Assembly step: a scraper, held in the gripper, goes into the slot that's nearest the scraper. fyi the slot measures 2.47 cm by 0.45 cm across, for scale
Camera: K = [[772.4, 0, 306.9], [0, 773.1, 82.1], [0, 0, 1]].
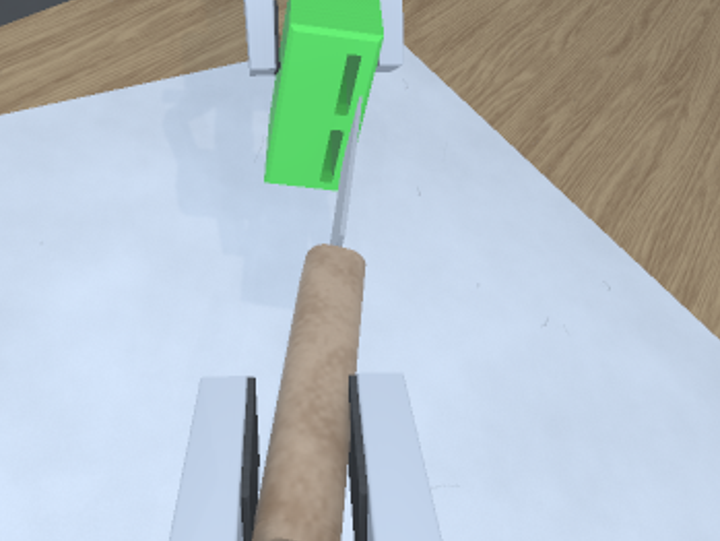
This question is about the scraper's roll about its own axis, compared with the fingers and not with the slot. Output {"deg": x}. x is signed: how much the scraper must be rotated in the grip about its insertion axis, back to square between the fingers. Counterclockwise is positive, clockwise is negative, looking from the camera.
{"deg": 11}
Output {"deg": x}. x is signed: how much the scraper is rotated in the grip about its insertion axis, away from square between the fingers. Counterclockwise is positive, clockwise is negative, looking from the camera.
{"deg": -11}
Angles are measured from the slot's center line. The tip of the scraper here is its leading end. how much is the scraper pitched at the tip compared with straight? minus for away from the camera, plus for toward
-8°
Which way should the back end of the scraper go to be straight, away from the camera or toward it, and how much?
Away from the camera, 8 degrees.
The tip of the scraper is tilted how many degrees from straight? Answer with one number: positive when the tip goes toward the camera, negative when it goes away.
-8°
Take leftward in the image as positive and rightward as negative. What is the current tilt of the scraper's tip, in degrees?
-6°
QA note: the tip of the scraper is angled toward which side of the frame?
Right
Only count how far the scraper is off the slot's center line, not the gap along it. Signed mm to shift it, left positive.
1.1 mm
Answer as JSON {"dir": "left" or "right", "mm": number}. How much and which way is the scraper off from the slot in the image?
{"dir": "right", "mm": 1.1}
